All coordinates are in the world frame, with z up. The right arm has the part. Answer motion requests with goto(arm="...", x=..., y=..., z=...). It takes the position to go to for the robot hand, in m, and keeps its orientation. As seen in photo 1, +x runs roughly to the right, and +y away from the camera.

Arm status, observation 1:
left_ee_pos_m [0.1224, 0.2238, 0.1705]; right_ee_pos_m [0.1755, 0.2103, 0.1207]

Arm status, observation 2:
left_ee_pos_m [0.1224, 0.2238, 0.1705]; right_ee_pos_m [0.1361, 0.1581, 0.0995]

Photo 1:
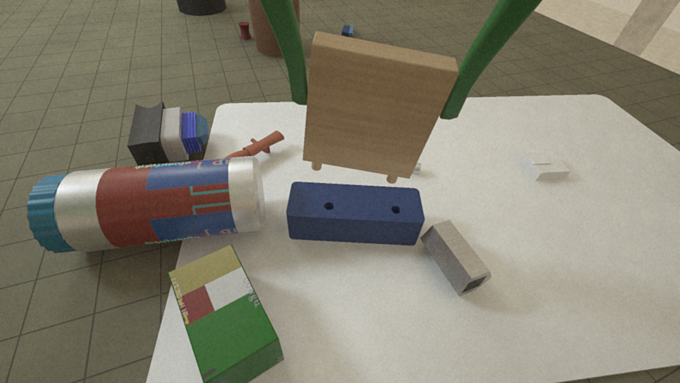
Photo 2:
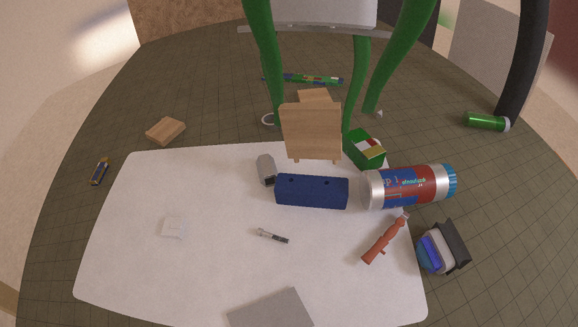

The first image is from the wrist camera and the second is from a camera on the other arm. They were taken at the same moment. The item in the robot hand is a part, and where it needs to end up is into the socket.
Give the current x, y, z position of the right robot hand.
[0.1361, 0.1581, 0.0995]
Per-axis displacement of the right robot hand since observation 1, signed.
[-0.0394, -0.0522, -0.0212]
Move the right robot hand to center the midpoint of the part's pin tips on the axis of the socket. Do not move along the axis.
goto(arm="right", x=0.1442, y=0.1602, z=0.0995)
